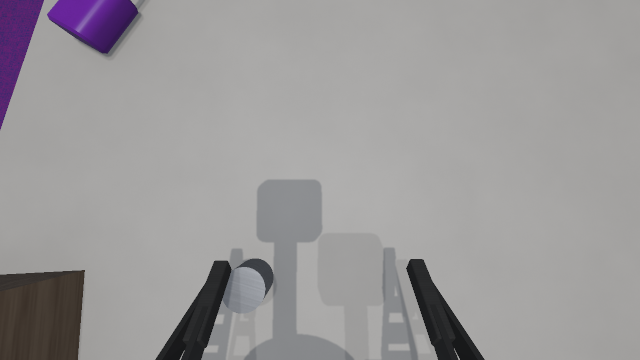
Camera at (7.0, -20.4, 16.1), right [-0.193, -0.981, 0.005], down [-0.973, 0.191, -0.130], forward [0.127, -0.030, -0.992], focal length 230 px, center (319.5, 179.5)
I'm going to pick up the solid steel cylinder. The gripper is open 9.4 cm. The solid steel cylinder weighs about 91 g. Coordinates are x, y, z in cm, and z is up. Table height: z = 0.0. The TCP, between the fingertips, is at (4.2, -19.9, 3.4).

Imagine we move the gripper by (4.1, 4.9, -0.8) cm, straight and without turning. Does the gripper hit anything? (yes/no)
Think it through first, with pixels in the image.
Path of the gripper's tip: (319, 264) to (222, 206)
Height above the table: 3.4 cm to 2.6 cm
Nothing is in the way.
Answer: no

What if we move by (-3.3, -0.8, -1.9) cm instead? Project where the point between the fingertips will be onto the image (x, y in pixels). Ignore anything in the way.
(342, 310)

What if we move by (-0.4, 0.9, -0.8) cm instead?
(305, 271)
